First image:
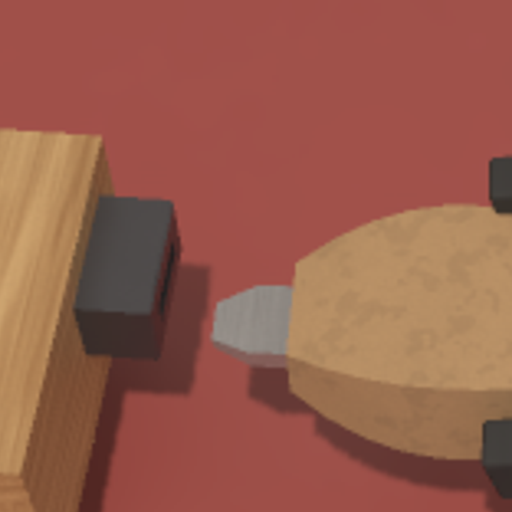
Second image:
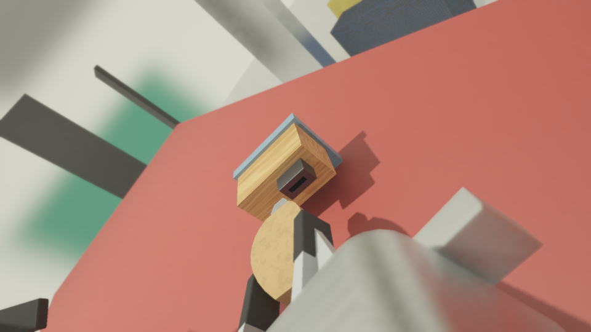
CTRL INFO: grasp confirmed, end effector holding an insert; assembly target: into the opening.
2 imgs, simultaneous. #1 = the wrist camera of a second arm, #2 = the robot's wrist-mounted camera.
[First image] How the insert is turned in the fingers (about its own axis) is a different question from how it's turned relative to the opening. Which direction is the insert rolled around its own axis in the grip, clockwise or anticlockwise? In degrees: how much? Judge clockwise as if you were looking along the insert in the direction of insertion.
Clockwise, 14.8°
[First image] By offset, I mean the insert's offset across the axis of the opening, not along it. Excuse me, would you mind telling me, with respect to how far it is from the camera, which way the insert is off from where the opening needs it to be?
Too near the camera
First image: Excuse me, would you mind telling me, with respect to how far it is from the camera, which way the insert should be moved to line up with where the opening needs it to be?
Farther from the camera
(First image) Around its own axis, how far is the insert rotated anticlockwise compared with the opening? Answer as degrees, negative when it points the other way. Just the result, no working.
-3.3
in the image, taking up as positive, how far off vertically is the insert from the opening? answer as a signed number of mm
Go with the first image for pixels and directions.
-5.5 mm
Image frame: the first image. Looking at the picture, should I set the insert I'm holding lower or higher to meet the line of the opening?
higher
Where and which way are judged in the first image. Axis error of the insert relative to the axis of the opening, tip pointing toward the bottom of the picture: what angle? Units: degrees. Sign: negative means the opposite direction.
+2.7
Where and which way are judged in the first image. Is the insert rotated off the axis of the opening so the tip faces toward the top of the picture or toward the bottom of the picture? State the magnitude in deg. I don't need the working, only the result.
Down, 2.7°
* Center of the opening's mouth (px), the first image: (167, 280)
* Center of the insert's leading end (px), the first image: (214, 324)
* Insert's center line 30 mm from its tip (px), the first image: (442, 330)
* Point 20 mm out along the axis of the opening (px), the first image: (311, 290)
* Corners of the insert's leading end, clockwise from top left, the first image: (216, 303), (218, 310), (213, 346), (211, 339)
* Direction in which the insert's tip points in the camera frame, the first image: [-1.00, -0.03, 0.04]
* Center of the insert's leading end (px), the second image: (279, 202)
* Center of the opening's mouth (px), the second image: (297, 184)
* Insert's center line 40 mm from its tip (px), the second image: (291, 260)
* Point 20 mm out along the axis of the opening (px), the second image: (303, 208)
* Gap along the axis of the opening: 8.7 mm
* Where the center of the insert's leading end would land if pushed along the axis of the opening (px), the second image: (278, 191)
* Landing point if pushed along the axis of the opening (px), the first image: (149, 320)
